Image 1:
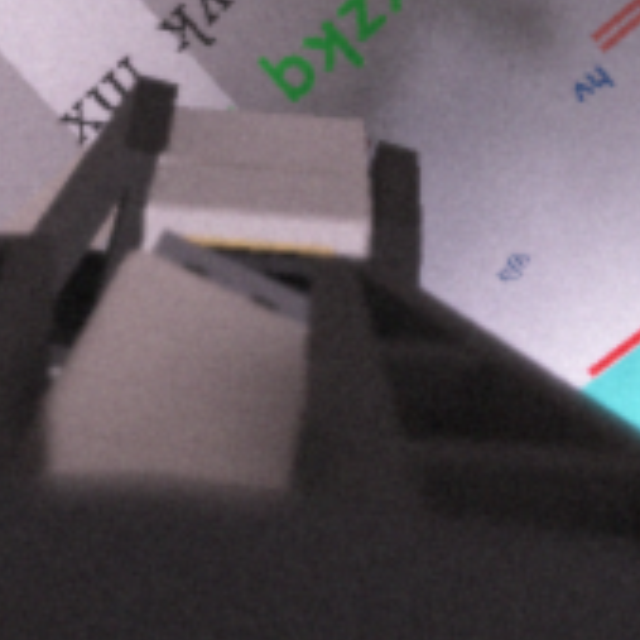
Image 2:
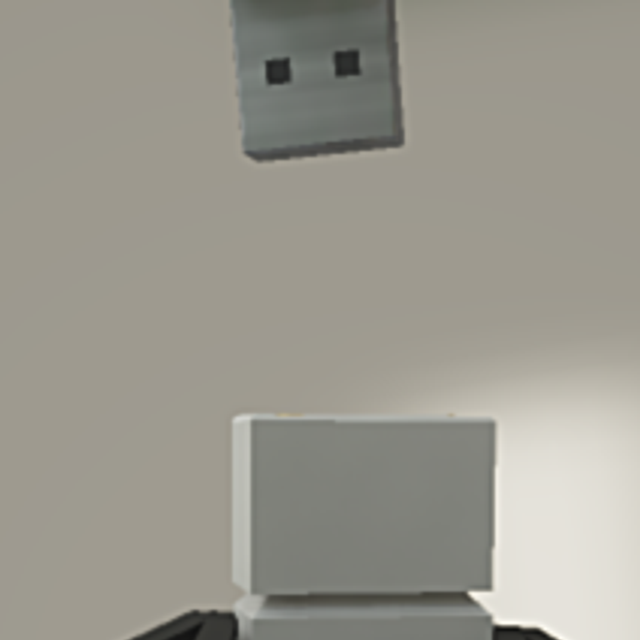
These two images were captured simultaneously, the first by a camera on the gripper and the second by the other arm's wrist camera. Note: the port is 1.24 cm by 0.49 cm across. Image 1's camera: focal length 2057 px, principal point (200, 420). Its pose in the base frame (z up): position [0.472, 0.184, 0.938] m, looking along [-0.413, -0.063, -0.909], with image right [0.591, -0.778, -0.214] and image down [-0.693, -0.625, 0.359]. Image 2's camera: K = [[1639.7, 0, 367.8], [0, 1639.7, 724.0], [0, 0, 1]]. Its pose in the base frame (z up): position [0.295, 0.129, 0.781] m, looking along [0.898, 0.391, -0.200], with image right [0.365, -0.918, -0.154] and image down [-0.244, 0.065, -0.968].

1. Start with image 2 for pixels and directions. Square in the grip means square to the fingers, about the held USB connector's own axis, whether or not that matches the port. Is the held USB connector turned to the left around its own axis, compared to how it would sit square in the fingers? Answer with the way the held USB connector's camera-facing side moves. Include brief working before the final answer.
Across its tip, its midline runs from (249, 159) to (401, 142)
Square in the fingers, that would run from (247, 154) to (400, 147)
So it's rolled about 21° to the left
So: yes
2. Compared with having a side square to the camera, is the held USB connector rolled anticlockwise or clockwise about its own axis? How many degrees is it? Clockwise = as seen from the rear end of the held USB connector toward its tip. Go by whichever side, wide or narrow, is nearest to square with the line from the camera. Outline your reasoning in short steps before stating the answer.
Across its tip, its midline runs from (249, 159) to (401, 142)
Square to the camera, that would run from (246, 157) to (402, 145)
So it's rolled about 10° clockwise
So: clockwise, 10°
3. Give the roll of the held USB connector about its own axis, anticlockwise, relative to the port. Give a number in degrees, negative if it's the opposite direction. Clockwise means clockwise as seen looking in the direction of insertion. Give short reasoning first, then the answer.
Across its tip, its midline runs from (249, 159) to (401, 142)
Matched to the port, that would run from (247, 154) to (400, 147)
So it's rolled about 21° clockwise
So: -21
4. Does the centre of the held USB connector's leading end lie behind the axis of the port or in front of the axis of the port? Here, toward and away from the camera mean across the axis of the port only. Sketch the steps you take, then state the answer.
Image 2: tip at (324, 151), port at (360, 416)
Image 1: tip at (226, 289), port at (254, 275)
Let g be the gap along the axis, d the offset away from image 2's camera, and s the offset to the right in image 2
s ≈ -2.8 mm
In image 2 it looks 20.0 mm out along the axis: 1.0 g - 0.01 d = 20.0
In image 1 it looks 1.2 mm out along the axis: 0.31 g - 0.94 d + 0.16 s = 1.2
Solving: g = 20.0 mm, d = 4.9 mm
So: behind
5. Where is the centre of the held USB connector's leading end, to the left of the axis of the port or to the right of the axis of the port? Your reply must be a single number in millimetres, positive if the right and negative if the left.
-2.8
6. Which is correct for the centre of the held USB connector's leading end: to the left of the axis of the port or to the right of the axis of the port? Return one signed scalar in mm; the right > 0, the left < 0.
-2.8
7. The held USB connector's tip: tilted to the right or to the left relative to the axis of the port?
right
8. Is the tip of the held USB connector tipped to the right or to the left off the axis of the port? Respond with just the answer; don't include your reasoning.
right
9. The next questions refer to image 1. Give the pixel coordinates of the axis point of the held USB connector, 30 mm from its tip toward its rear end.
(162, 445)
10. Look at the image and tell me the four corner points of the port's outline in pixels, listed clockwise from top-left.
(181, 241), (331, 253), (326, 309), (177, 297)
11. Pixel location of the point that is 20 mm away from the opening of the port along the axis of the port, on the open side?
(246, 360)
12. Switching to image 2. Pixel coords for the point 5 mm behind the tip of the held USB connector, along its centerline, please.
(319, 82)
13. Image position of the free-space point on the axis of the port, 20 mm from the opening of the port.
(361, 141)
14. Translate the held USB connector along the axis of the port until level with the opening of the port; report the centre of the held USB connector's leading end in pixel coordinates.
(324, 416)
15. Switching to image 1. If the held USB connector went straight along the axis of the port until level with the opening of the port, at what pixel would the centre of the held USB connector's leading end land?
(236, 210)
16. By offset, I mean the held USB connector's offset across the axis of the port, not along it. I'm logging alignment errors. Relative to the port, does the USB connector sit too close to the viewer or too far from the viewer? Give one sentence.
It sits too close to the viewer.
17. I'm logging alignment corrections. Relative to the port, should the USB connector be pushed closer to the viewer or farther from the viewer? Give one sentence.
It should be pushed farther from the viewer.
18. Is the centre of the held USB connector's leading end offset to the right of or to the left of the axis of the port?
left
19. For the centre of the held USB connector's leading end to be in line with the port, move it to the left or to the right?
right
